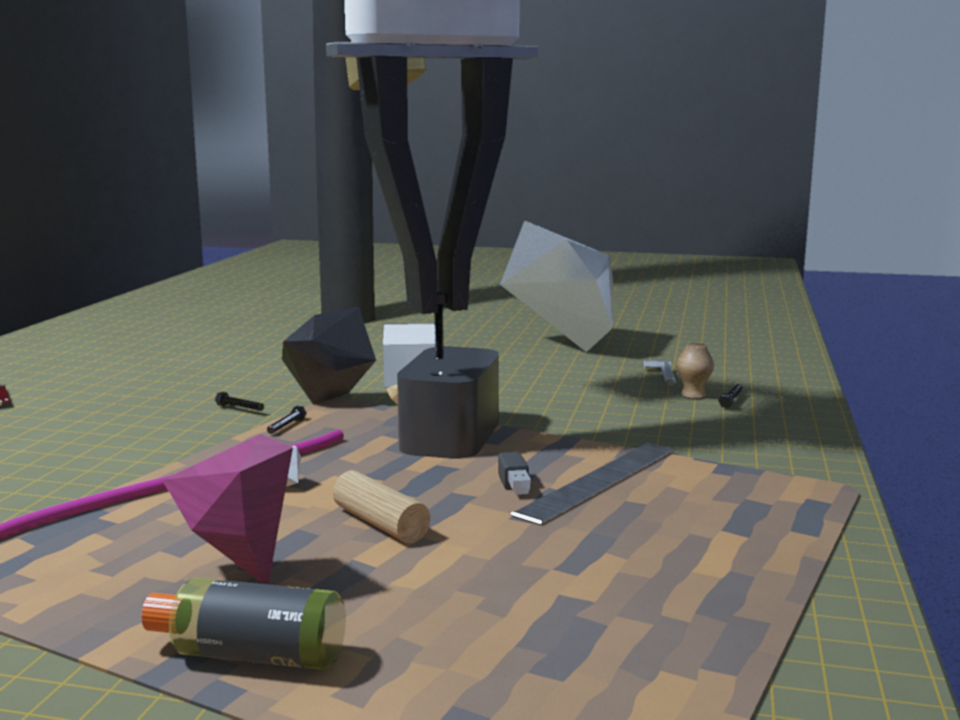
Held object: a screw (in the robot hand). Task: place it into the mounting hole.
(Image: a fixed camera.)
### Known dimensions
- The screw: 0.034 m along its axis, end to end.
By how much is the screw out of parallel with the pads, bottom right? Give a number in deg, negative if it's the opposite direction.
0
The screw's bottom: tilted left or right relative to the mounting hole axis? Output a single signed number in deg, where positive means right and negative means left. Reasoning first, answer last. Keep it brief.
Bottom at (439, 358)
30 mm back along its center line: (438, 300)
If it were straight, that would be at (438, 300)
The difference has a component of 0.0 px left
At about 2.0 px/mm, that's 0.0 / 2.0 = 0.0 mm
Its top leans asin(0.0 / 30) = 0° that way
Final answer: 0
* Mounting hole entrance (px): (437, 373)
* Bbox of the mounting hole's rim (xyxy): [431, 372, 443, 375]
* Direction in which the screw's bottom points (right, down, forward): [0.00, 0.97, 0.26]
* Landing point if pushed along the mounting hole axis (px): (439, 375)
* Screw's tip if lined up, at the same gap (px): (437, 356)
